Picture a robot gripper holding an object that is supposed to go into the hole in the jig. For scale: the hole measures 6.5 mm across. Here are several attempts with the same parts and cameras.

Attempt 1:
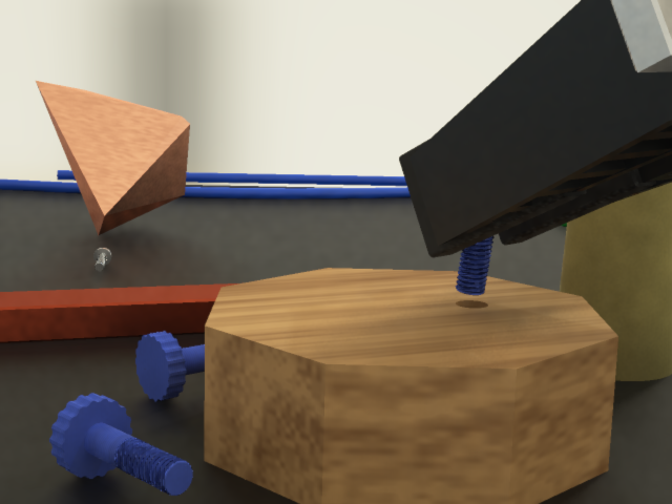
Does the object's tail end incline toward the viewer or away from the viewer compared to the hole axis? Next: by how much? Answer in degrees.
6 degrees toward

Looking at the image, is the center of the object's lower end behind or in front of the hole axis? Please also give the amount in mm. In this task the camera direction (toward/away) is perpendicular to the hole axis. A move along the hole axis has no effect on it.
2.0 mm in front

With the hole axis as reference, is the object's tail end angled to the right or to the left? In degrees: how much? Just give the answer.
6 degrees right
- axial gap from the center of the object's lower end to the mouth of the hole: 3.2 mm

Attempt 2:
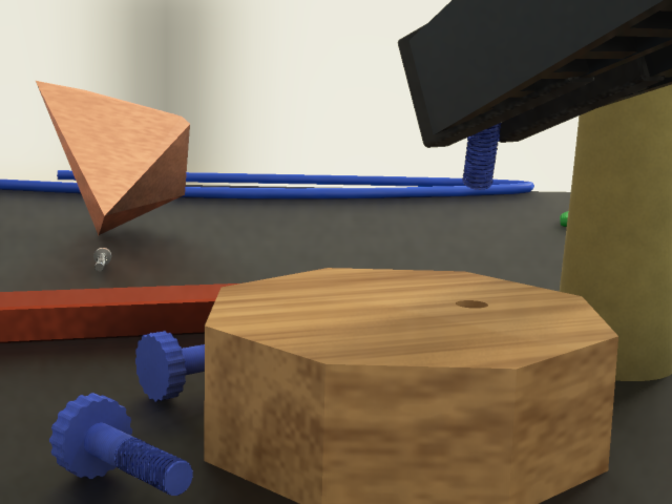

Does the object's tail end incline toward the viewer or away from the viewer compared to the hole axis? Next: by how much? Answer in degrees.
22 degrees toward

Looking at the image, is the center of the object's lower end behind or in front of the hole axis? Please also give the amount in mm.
2.7 mm in front

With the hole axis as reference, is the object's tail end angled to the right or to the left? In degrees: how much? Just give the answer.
4 degrees right
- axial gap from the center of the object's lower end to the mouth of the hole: 24.7 mm

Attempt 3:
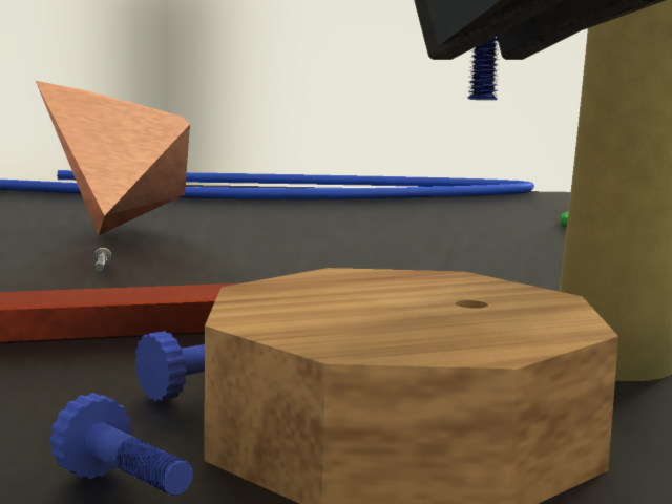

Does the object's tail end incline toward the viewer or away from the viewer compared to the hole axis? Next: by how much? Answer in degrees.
0 degrees

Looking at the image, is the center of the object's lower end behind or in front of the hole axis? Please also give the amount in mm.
0.0 mm

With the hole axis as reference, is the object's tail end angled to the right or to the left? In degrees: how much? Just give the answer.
0 degrees
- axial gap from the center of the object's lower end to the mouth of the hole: 40.4 mm

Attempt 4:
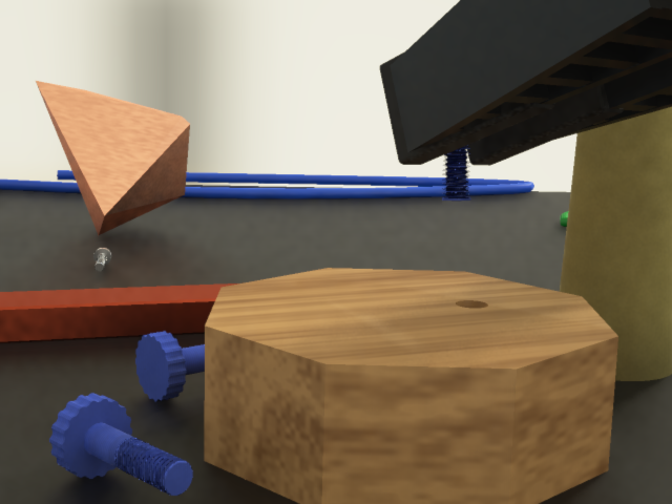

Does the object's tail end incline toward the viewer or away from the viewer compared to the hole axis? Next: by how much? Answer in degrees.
7 degrees away

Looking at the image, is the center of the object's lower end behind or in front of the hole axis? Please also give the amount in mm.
4.6 mm behind

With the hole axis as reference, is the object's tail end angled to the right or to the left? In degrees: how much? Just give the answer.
3 degrees left
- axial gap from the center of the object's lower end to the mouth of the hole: 20.0 mm

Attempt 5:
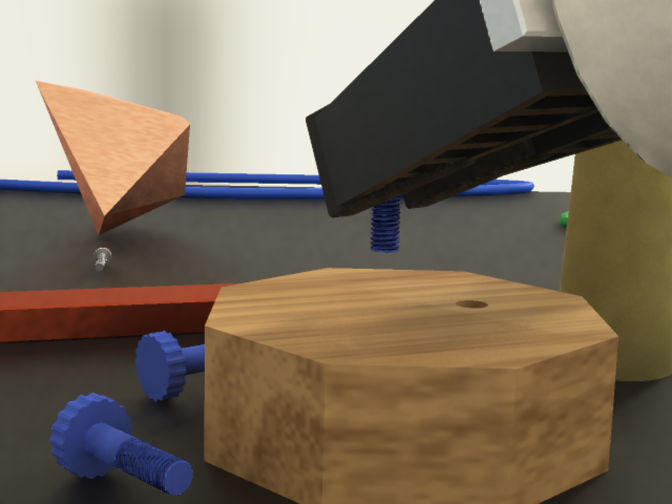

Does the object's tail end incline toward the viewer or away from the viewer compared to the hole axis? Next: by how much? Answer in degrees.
0 degrees

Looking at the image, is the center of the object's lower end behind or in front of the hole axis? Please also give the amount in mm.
0.8 mm behind

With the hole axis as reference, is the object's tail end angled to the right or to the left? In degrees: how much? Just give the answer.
0 degrees
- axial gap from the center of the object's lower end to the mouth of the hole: 10.0 mm

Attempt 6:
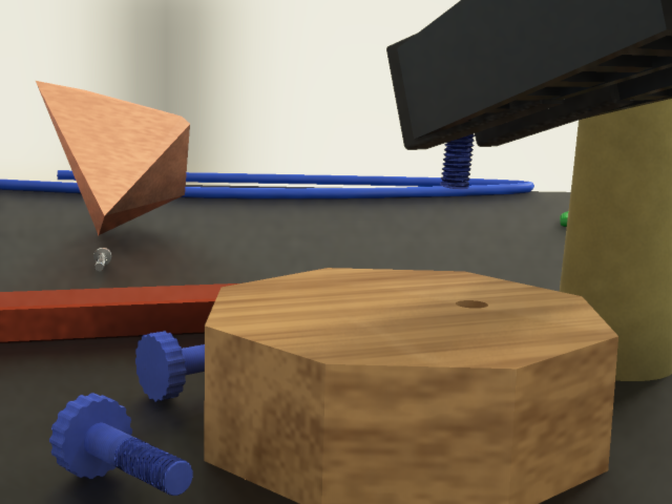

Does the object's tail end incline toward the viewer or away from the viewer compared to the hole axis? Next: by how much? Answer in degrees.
2 degrees toward

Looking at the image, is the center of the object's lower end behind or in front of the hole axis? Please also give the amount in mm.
3.9 mm behind

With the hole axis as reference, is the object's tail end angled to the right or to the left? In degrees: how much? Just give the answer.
4 degrees right
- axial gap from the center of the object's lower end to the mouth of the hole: 22.9 mm

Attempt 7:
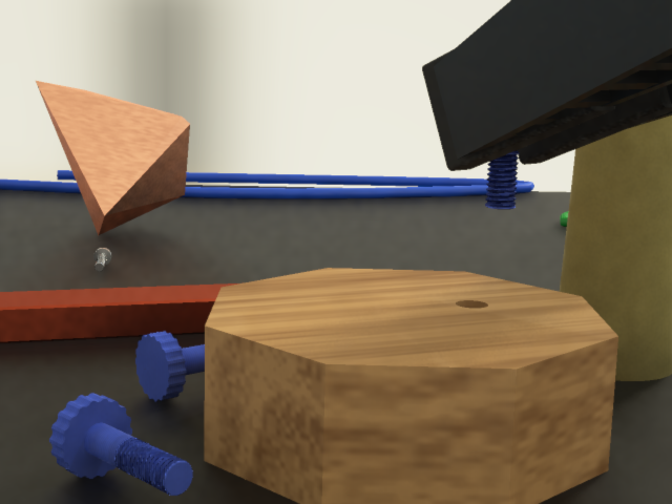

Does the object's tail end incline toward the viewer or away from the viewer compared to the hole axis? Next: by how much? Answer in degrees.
1 degree toward

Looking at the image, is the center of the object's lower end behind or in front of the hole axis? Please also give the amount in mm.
4.4 mm in front

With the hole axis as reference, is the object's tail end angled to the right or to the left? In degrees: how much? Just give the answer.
0 degrees
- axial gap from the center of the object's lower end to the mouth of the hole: 20.5 mm
